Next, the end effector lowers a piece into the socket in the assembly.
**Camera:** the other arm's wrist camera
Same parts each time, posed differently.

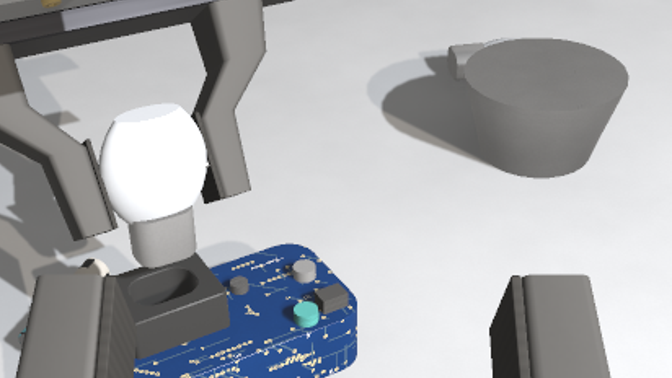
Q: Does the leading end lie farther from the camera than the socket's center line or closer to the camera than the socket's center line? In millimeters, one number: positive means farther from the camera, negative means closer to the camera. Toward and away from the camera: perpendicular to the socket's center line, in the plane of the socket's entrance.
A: 2

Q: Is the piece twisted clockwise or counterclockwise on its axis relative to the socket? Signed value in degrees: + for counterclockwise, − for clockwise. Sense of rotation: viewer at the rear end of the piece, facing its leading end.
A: 0.0

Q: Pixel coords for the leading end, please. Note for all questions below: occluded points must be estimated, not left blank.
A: (164, 252)

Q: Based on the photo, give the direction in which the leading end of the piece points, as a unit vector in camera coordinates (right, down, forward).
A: [0.00, 0.74, 0.67]

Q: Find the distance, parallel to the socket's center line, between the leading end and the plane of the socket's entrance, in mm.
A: 11 mm

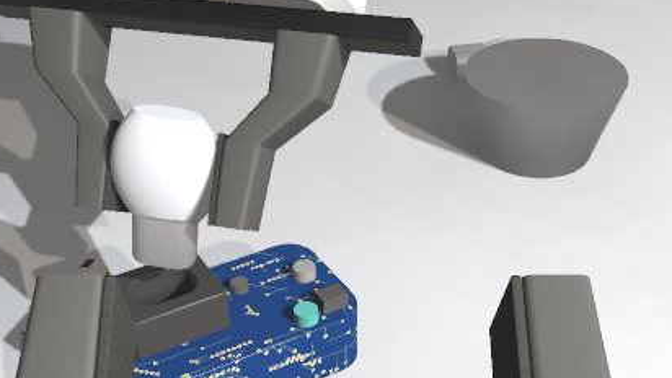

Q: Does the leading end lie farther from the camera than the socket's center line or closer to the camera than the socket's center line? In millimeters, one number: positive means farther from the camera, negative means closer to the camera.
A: -1

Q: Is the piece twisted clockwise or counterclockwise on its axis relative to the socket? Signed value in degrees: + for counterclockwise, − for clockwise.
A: -34.3

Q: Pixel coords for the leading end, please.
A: (164, 256)

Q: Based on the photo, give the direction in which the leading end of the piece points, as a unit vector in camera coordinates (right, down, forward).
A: [-0.12, 0.77, 0.62]

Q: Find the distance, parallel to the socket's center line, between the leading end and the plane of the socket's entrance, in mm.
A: 12 mm

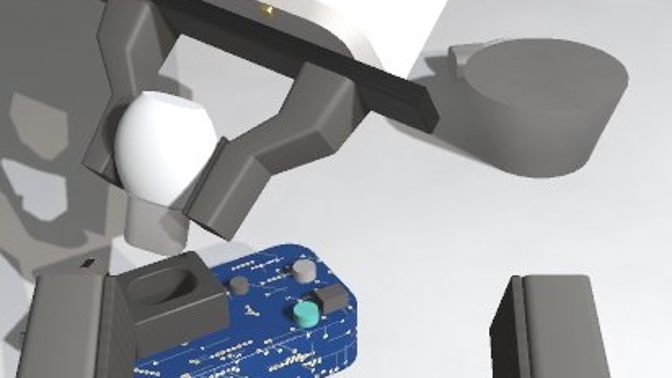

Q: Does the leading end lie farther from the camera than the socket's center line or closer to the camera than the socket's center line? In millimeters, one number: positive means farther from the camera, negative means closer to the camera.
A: 10

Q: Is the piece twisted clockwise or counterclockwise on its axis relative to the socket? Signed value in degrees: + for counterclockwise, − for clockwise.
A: -43.7

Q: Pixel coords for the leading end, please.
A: (154, 243)

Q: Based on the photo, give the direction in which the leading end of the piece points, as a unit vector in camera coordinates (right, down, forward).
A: [-0.20, 0.82, 0.54]

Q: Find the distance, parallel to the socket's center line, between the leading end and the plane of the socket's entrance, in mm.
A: 9 mm

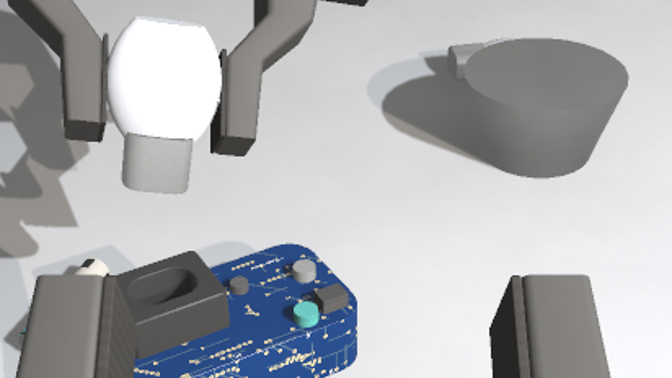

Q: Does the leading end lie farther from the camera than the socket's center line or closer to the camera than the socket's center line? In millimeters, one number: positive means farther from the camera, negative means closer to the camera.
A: 5

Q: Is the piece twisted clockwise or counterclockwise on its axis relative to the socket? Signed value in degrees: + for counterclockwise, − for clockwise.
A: -16.3

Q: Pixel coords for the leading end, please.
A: (154, 185)

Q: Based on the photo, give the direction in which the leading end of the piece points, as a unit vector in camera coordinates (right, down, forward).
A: [-0.17, 0.87, 0.46]

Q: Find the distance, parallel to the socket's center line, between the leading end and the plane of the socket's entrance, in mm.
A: 32 mm

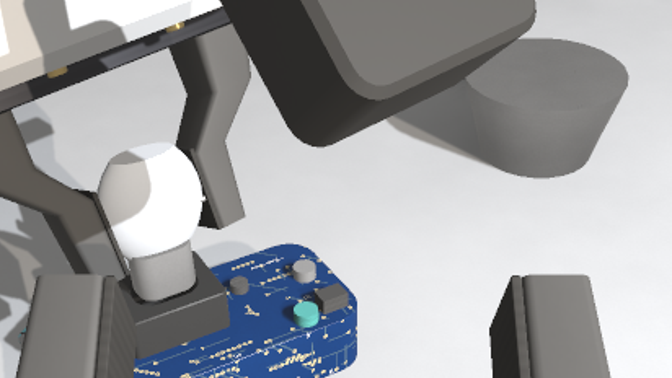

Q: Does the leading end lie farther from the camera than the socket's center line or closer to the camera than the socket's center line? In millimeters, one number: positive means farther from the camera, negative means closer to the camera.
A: 0

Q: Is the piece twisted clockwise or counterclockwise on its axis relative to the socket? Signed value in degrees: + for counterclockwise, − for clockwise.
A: 0.0

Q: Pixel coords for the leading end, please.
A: (164, 284)

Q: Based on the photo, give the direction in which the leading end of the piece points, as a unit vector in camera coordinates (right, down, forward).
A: [0.04, 0.73, 0.68]

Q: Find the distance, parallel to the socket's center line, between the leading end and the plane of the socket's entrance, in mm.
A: 0 mm

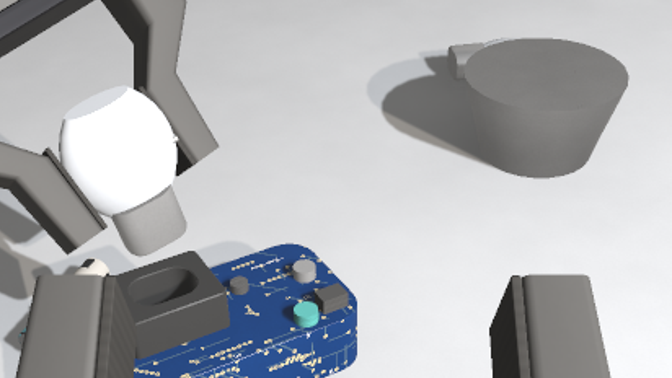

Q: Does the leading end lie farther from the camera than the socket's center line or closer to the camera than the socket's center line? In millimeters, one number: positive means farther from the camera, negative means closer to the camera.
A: -2

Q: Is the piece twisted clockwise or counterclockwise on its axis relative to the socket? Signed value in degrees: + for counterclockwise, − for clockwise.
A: 0.9

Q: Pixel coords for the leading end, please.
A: (156, 236)

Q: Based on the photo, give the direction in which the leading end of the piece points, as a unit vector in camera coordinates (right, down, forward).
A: [0.22, 0.65, 0.73]

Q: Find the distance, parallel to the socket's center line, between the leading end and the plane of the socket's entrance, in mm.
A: 20 mm
